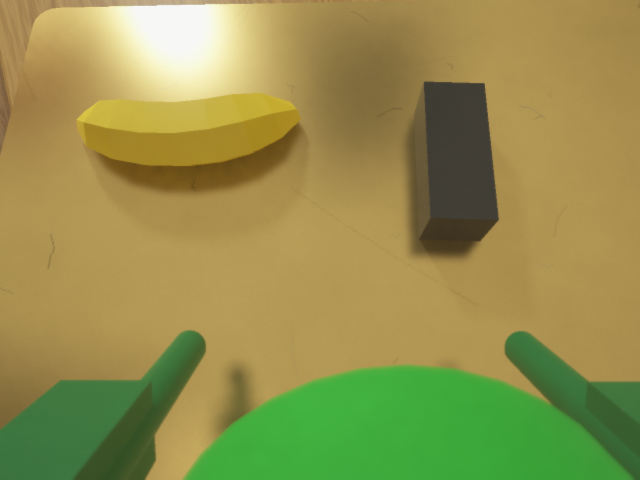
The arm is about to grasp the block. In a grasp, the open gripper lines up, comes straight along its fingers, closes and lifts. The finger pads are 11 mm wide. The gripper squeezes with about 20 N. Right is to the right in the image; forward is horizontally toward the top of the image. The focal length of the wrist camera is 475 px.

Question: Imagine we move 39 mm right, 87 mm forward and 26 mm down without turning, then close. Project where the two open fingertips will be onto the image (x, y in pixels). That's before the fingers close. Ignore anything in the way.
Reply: (328, 149) and (545, 149)

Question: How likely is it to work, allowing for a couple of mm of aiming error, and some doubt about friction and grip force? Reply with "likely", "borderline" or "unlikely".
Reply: likely

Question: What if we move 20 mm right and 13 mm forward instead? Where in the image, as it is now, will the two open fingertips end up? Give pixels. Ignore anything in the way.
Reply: (272, 303) and (561, 304)

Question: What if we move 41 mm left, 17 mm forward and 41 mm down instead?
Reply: (129, 317) and (358, 318)

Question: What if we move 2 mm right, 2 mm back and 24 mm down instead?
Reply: (226, 362) and (486, 363)

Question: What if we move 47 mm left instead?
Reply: (54, 346) and (351, 347)

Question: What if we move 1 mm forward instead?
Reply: (206, 342) and (503, 342)

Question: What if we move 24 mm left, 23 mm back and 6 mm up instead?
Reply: (109, 426) and (437, 427)
